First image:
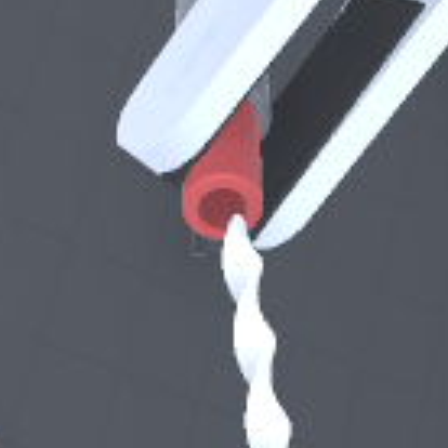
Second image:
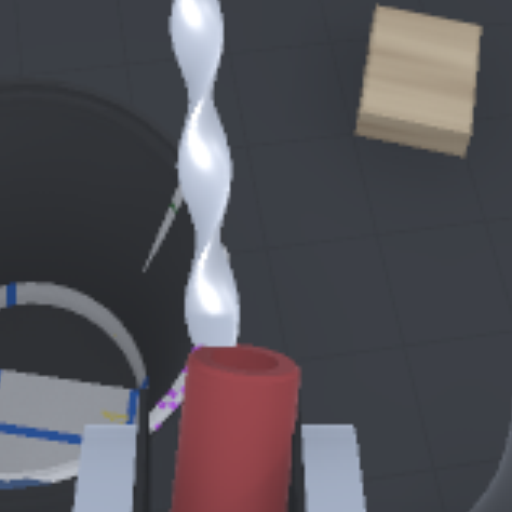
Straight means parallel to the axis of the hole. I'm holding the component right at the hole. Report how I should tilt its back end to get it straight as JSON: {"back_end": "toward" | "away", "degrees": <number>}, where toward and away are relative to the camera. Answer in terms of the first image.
{"back_end": "toward", "degrees": 8}
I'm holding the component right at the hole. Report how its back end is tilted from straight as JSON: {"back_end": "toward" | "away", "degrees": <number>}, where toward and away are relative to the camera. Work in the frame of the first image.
{"back_end": "away", "degrees": 8}
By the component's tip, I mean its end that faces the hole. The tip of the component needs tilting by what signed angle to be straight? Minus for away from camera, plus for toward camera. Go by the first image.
-8°
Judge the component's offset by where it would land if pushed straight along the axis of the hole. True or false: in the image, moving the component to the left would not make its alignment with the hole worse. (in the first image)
True
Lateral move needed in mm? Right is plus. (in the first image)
-2 mm
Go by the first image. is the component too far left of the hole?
no
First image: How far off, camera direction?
2 mm too far from the camera.
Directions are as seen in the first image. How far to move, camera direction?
2 mm toward the camera.
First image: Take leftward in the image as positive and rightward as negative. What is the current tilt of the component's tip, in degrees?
5°
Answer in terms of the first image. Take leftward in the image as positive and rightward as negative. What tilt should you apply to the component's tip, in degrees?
-5°
